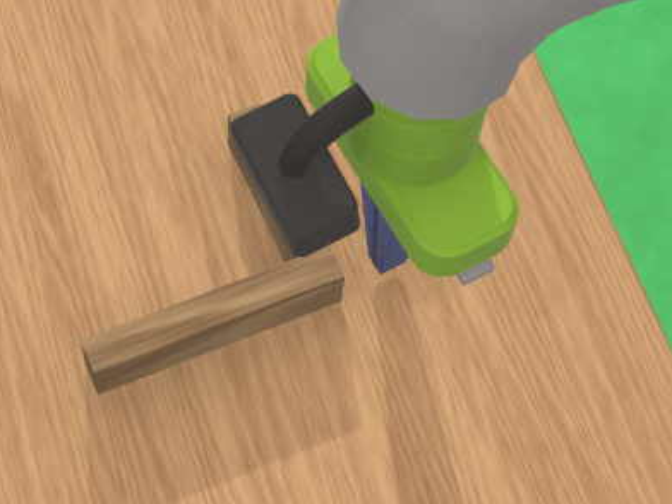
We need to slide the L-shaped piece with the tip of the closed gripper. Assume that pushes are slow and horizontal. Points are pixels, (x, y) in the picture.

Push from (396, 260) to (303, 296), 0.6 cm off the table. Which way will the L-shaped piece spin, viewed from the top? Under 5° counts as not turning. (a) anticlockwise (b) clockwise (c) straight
b
